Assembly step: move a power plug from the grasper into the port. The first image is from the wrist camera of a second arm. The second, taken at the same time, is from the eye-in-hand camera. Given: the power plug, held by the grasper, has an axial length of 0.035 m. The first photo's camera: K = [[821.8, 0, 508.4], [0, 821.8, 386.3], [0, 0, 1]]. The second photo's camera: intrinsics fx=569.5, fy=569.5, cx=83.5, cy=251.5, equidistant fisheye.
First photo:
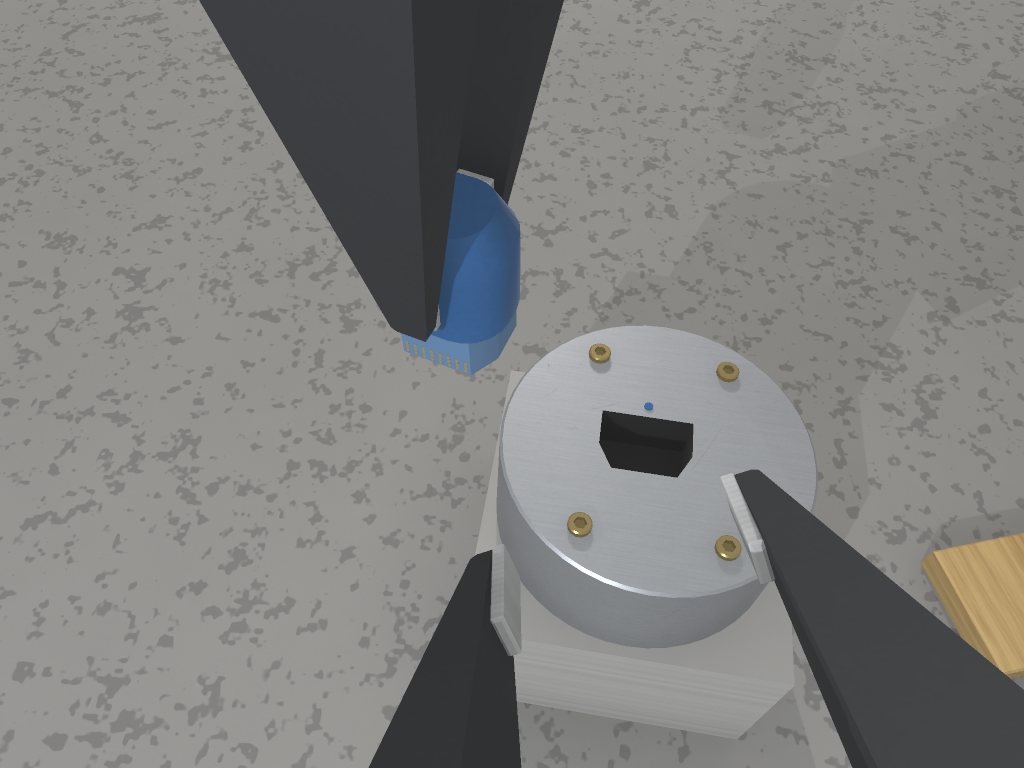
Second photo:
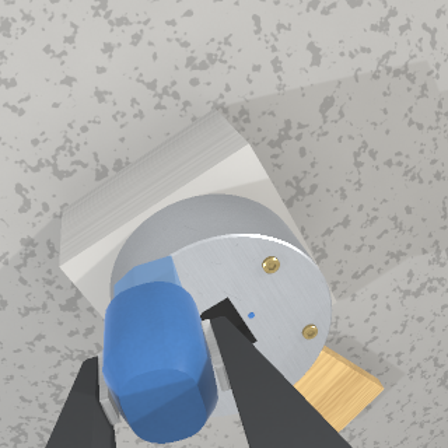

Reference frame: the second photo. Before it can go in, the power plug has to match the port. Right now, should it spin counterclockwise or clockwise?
counterclockwise
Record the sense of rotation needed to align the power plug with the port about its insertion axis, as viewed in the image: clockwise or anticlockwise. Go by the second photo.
anticlockwise
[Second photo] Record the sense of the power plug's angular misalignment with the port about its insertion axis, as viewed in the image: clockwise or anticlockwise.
clockwise
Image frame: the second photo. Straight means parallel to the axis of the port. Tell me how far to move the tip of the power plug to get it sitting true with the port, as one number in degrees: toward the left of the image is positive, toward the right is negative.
3°
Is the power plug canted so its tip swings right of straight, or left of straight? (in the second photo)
Right
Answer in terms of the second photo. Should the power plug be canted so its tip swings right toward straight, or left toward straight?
Left
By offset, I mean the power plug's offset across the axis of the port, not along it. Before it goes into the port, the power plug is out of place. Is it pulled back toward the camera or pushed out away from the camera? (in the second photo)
Pulled back
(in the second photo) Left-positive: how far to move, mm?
-15 mm
